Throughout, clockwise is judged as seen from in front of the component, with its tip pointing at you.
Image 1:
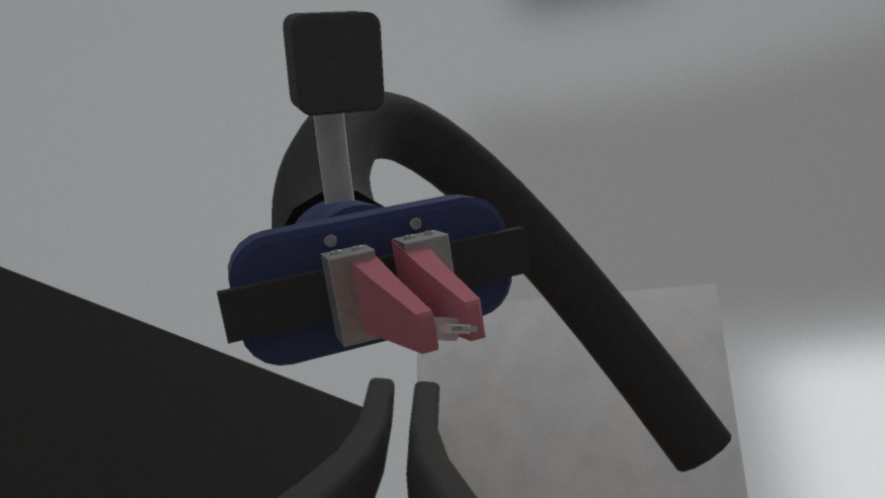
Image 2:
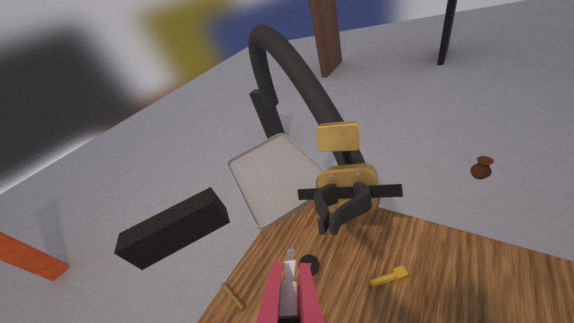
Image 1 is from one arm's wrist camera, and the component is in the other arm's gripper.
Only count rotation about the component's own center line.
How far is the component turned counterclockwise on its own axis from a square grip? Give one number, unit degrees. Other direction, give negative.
-16

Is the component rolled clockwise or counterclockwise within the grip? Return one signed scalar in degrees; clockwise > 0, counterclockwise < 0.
16
